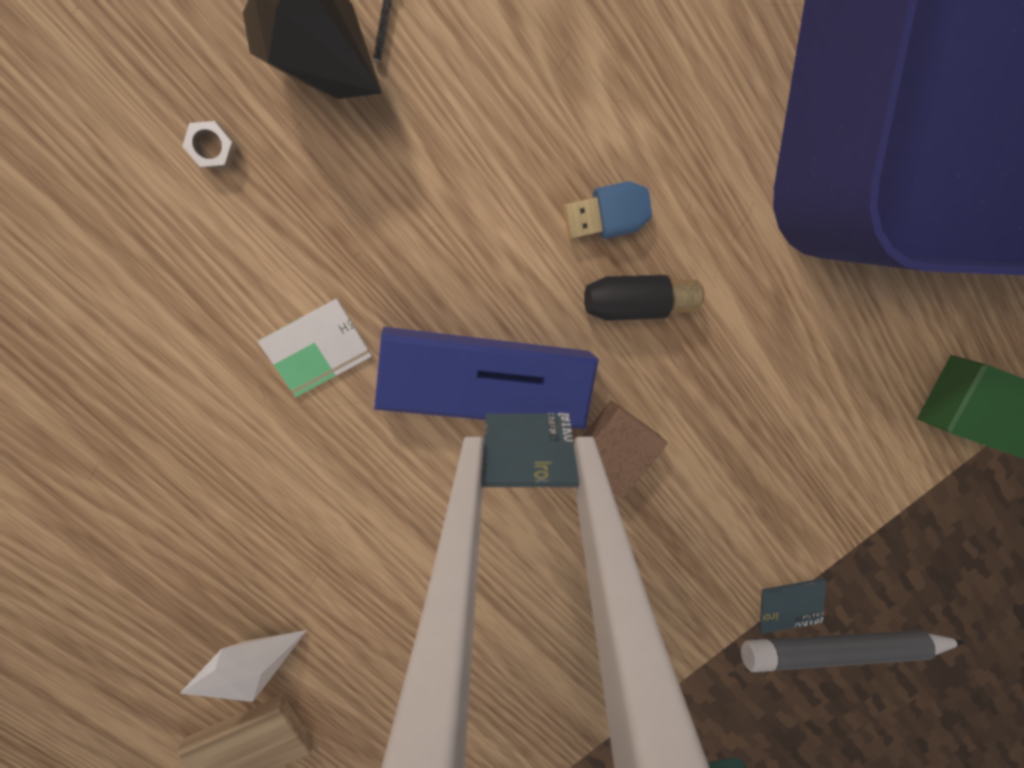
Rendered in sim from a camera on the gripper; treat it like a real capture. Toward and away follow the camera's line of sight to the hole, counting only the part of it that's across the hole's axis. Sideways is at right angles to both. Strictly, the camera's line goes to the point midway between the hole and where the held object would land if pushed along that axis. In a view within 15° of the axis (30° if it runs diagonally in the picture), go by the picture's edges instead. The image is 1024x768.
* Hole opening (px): (511, 378)
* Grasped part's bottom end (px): (527, 416)
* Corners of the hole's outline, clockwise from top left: (478, 371), (544, 378), (543, 385), (477, 378)
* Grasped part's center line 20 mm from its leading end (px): (528, 455)
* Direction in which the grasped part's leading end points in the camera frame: [0.00, -0.47, 0.88]
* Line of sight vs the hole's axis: 18°
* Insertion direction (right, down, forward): [-0.15, -0.28, 0.95]
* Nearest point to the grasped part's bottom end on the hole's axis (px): (534, 418)
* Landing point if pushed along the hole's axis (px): (505, 375)

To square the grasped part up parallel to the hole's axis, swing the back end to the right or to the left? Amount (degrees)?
13° right

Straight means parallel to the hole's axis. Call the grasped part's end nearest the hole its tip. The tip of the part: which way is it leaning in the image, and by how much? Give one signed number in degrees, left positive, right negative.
-13°

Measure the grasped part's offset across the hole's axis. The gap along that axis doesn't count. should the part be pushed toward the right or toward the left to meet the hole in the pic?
toward the right

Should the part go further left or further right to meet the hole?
right

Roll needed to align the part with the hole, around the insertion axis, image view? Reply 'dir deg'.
cw 10

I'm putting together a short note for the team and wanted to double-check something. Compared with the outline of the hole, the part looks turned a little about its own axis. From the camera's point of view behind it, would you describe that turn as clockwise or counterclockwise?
Counterclockwise

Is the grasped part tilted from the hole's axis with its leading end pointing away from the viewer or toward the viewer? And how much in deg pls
6° toward

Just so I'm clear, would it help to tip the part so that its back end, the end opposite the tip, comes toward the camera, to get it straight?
Yes

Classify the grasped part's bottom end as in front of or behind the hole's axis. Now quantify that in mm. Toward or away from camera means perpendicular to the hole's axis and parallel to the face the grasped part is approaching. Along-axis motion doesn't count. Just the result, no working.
2 mm in front
